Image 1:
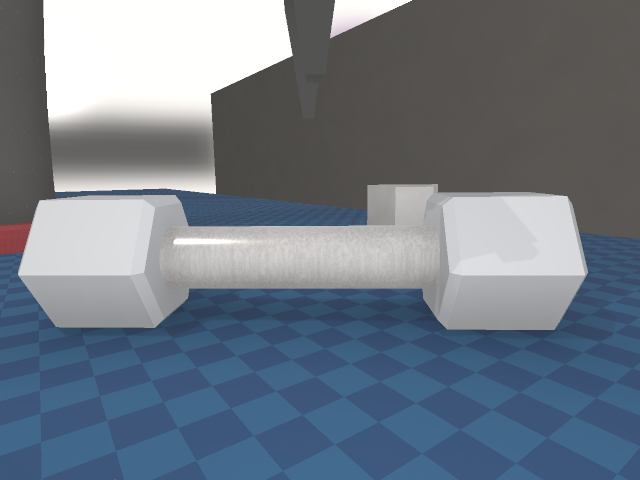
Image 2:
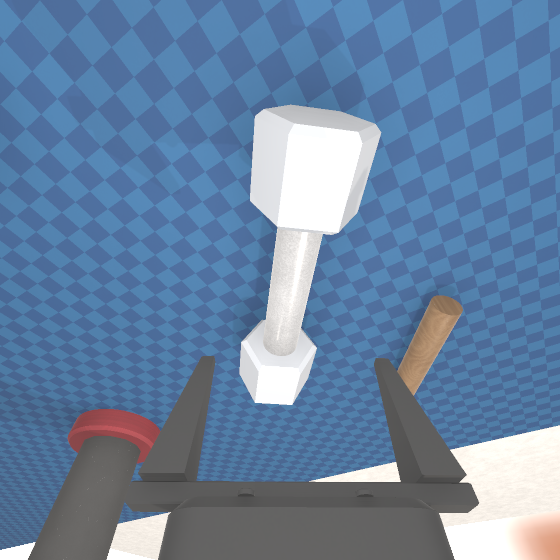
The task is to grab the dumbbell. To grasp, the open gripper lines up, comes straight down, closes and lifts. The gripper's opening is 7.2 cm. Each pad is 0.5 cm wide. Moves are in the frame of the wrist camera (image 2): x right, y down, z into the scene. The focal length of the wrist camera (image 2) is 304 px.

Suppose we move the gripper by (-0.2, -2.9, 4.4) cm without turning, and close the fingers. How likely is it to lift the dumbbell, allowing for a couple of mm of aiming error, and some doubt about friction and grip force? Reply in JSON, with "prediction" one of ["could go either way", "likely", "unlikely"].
{"prediction": "could go either way"}

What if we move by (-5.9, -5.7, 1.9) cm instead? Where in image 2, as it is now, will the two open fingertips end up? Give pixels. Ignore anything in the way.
(106, 238) and (248, 240)

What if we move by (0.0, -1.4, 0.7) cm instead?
(218, 325) and (370, 327)

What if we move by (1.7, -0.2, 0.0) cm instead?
(252, 355) and (412, 357)

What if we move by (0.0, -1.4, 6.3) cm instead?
(235, 312) and (345, 314)

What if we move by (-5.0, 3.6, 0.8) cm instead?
(113, 429) and (265, 431)

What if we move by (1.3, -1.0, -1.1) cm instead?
(241, 342) and (415, 344)

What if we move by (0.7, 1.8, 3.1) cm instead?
(239, 377) and (370, 379)

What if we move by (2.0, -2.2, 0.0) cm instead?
(258, 309) and (418, 311)
